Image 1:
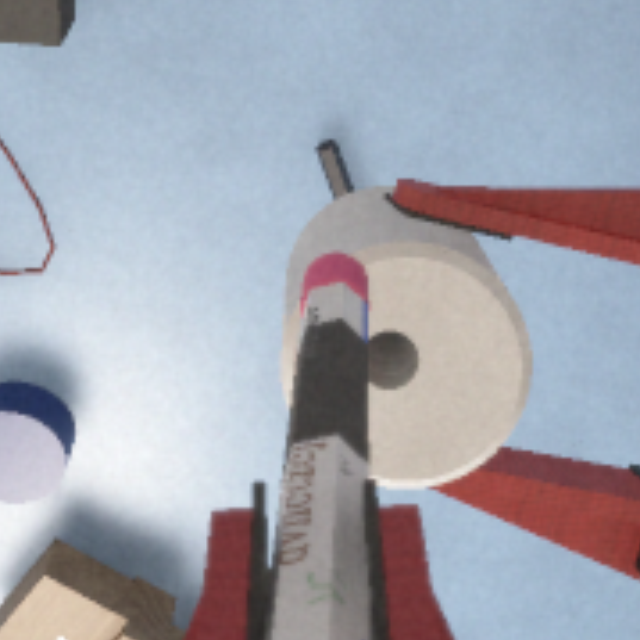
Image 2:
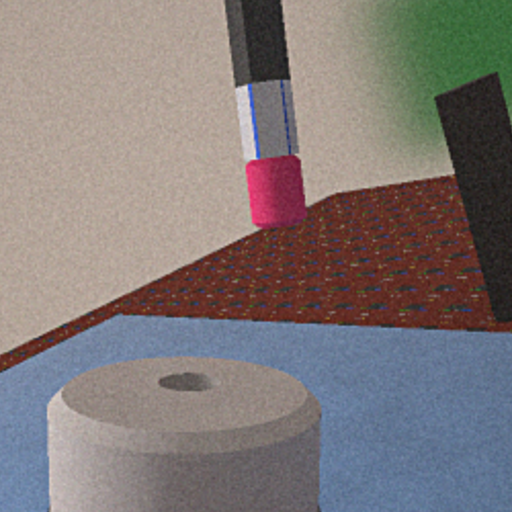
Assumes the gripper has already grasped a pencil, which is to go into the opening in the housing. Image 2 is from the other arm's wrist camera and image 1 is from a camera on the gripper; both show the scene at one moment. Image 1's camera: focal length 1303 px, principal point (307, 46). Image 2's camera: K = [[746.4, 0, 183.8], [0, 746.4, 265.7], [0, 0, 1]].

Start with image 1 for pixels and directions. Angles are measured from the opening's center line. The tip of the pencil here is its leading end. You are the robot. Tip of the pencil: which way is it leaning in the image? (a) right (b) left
a
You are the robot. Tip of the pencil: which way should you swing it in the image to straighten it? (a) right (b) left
b
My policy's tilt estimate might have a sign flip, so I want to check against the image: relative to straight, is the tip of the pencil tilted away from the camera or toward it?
The tip is tilted toward the camera.
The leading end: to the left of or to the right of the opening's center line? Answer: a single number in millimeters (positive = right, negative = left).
-6.3
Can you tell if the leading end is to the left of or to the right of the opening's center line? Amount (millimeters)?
6.3 mm left
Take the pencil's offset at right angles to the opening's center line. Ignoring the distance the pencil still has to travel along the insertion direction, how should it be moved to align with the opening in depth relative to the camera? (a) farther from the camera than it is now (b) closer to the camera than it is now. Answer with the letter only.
a
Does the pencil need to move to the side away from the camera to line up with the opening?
Yes
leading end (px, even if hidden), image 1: (336, 281)
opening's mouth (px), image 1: (389, 360)
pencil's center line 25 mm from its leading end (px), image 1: (332, 351)
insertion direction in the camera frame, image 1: [0.00, -0.07, 1.00]
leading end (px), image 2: (280, 224)
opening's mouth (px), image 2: (188, 381)
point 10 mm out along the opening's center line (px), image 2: (188, 322)
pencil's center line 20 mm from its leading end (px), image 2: (266, 112)
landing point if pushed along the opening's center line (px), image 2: (277, 358)
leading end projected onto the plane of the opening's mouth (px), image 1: (332, 245)
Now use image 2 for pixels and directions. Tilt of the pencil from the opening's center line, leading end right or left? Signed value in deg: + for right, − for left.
8
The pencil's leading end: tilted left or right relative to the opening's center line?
right
